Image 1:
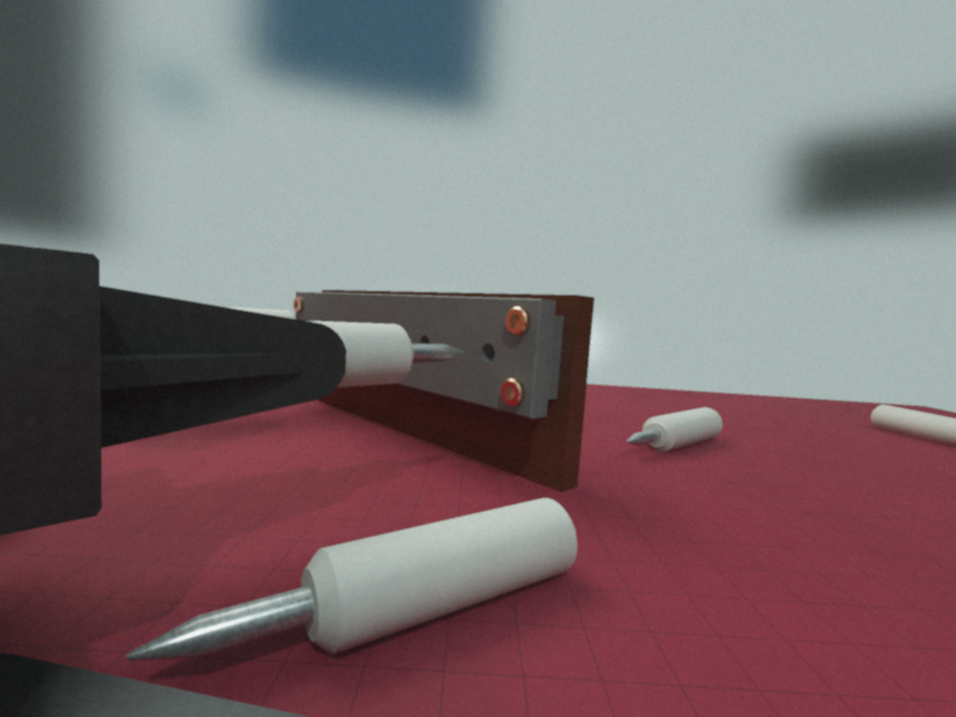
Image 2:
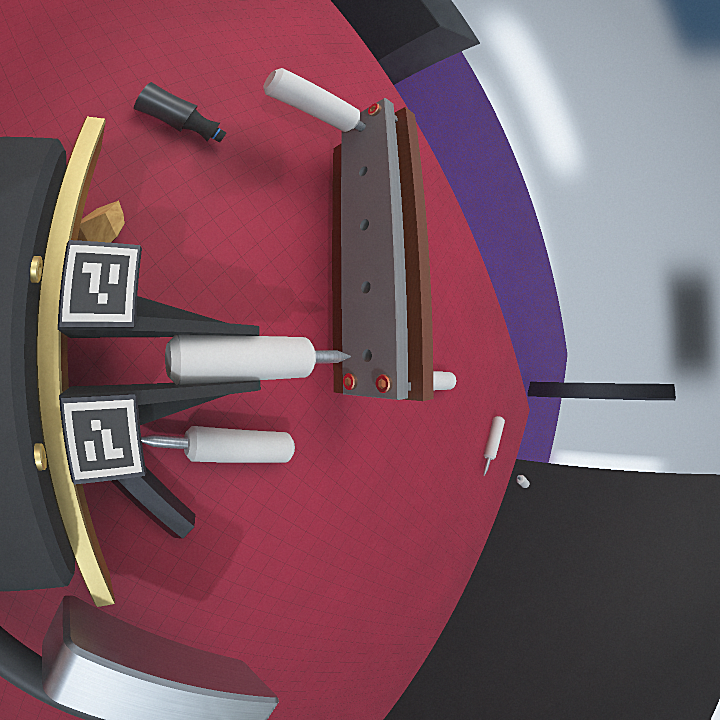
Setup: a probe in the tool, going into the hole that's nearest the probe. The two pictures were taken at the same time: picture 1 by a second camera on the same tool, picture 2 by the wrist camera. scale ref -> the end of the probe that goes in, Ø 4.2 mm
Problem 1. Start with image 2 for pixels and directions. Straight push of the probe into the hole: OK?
Yes. It's lined up and straight, so slide it straight in.
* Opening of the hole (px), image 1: [487, 353]
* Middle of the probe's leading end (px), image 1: [463, 352]
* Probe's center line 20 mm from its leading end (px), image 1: [394, 353]
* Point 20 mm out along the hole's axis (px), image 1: [426, 354]
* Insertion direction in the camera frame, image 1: [0.70, -0.02, 0.71]
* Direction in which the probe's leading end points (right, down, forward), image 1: [0.70, -0.02, 0.71]
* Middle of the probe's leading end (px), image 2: [350, 356]
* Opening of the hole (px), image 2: [367, 355]
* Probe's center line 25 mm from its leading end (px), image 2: [290, 357]
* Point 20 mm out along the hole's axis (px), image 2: [325, 356]
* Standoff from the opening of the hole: 8.8 mm
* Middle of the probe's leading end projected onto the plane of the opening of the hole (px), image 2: [367, 356]
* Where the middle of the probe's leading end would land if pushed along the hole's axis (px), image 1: [488, 352]
